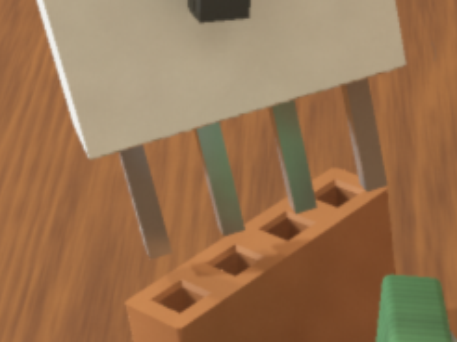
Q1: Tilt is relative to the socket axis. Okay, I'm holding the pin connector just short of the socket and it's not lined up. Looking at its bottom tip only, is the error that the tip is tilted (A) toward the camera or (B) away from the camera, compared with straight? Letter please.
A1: A
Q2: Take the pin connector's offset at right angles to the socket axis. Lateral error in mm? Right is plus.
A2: 1 mm
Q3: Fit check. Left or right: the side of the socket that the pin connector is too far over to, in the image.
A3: Right
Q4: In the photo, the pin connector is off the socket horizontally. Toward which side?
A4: The right side
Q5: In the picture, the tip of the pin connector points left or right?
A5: right
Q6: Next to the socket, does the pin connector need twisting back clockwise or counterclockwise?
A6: counterclockwise
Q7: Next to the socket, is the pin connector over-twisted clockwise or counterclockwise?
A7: clockwise
